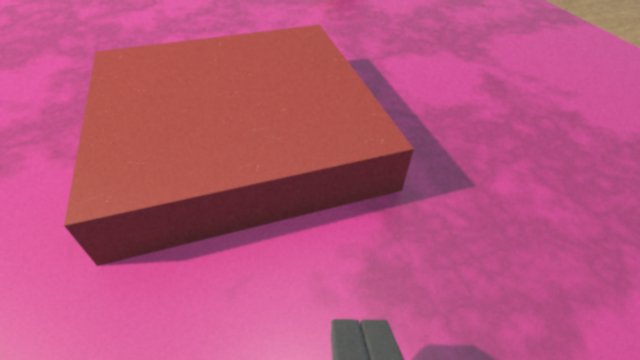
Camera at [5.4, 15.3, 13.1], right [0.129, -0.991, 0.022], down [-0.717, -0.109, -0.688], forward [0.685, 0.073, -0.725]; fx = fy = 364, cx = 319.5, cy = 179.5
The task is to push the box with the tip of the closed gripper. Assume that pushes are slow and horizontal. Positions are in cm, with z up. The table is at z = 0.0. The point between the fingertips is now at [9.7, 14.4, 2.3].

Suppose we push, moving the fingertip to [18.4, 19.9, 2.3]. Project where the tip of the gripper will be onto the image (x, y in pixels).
[252, 129]

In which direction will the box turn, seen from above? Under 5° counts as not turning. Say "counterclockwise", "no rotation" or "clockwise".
no rotation

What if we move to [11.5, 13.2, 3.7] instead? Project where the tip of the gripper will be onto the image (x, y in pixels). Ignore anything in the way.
[408, 259]

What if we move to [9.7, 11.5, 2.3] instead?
[460, 344]
